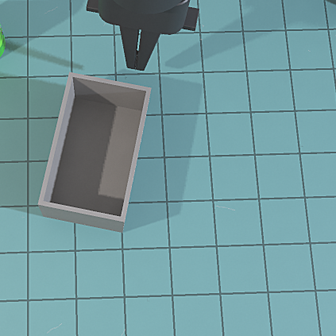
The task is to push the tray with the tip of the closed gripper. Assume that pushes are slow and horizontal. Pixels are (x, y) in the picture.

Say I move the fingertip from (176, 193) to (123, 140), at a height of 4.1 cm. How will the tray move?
It slides, and turns counterclockwise by about 20° (seen from above).
